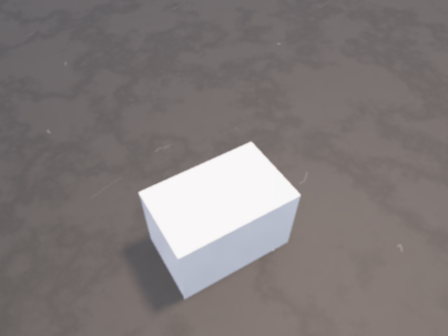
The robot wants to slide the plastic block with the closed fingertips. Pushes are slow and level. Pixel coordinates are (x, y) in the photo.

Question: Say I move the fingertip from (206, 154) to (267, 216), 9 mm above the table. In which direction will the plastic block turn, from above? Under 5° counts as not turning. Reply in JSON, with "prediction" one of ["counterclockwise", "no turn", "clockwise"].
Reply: {"prediction": "clockwise"}
